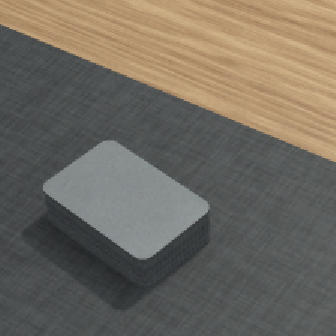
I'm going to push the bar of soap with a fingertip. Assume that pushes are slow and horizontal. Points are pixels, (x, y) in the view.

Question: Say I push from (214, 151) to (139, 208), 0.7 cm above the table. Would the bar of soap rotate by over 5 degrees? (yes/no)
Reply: no
